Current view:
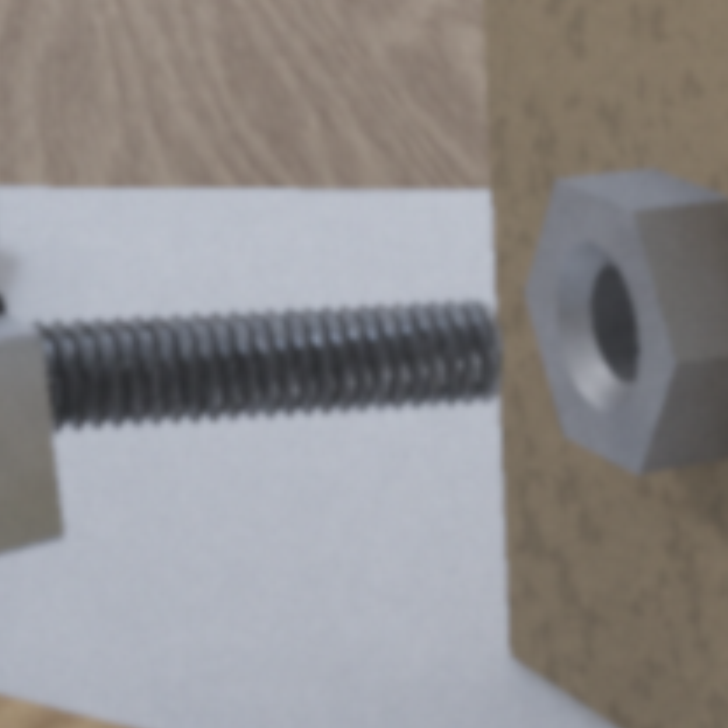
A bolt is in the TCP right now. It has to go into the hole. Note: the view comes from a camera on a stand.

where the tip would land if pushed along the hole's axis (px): [592, 335]
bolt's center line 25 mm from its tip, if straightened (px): [157, 399]
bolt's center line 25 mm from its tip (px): [144, 371]
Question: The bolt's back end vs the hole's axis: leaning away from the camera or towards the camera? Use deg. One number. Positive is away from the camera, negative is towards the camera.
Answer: 4
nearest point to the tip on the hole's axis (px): [491, 342]
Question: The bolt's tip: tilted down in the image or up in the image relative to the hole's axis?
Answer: down
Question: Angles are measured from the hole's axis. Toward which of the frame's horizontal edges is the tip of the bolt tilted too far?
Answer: Toward the bottom edge
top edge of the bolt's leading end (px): [481, 299]
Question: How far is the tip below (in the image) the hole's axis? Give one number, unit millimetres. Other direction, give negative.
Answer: 1
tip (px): [486, 351]
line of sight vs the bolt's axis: 69 degrees
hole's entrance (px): [597, 327]
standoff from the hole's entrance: 9 mm
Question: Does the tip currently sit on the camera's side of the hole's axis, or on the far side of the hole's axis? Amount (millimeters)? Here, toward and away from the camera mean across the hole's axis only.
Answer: far side, 1 mm
